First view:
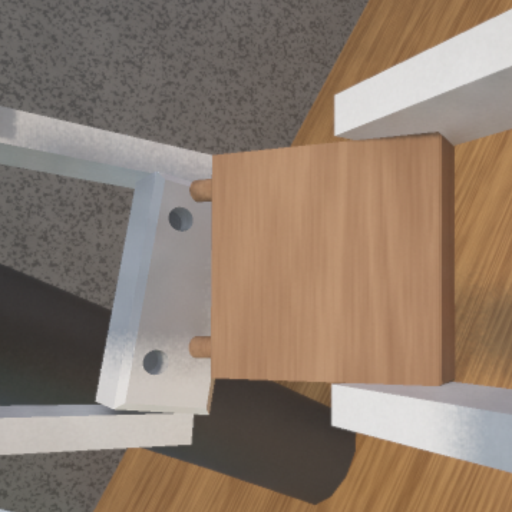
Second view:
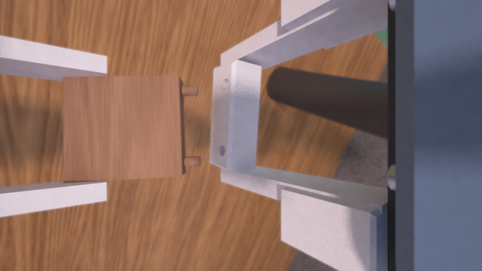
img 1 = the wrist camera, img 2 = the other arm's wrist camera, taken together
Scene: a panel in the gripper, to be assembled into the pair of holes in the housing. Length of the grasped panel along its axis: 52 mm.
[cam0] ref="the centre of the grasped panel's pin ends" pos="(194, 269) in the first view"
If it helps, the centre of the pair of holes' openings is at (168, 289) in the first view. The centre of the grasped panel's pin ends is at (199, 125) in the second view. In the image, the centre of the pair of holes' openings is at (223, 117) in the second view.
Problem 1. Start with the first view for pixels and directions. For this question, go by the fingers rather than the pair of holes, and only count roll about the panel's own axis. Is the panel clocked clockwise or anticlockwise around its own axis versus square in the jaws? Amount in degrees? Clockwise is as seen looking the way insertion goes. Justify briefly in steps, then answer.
Across its leading end, its midline runs from (193, 357) to (194, 180)
Square in the fingers, that would run from (193, 357) to (194, 180)
So it's rolled about 0°
So: 0 degrees
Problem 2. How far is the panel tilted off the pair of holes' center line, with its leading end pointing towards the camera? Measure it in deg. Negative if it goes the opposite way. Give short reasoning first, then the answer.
Leading end at (194, 269)
50 mm back along its center line: (436, 261)
If it were straight, that would be at (331, 250)
The difference has a component of 129.9 px further from the camera
At about 5.14 px/mm, that's 129.9 / 5.14 = 25.3 mm
Its rear end leans asin(25.3 / 50) = 30° that way, so its leading end points nearer to the camera
So: 30
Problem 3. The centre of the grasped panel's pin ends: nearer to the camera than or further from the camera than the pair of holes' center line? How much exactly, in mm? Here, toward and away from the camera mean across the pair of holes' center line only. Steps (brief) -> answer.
The first view: leading end at (194, 269), pair of holes at (168, 289)
The second view: leading end at (199, 125), pair of holes at (223, 117)
Let g be the gap along the axis, d the offset away from the first view's camera, and s the offset downward in the first view
s ≈ -3.7 mm
In the first view it looks 5.1 mm out along the axis: 0.32 g + 0.95 d + 0.04 s = 5.1
In the second view it looks 10.3 mm out along the axis: 0.86 g + 0.49 d + 0.16 s = 10.3
Solving: g = 11.8 mm, d = 1.6 mm
So: Further, 1.6 mm
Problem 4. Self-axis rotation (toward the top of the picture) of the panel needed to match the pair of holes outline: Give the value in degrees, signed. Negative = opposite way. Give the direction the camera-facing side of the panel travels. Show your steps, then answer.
Across its leading end, its midline runs from (193, 357) to (194, 180)
Matched to the pair of holes, that would run from (184, 357) to (203, 184)
So it's rolled about 9° toward the bottom of the picture
So: 9
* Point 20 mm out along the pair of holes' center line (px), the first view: (205, 287)
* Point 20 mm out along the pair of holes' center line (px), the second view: (181, 115)
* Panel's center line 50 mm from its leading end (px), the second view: (76, 129)
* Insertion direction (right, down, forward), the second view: [0.81, 0.00, 0.59]
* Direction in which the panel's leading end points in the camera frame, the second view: [0.99, -0.04, 0.10]
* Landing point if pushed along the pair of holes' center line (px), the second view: (222, 126)
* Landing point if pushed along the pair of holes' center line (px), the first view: (173, 271)
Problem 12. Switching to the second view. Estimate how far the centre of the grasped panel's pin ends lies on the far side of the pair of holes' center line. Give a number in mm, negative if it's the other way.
0.4
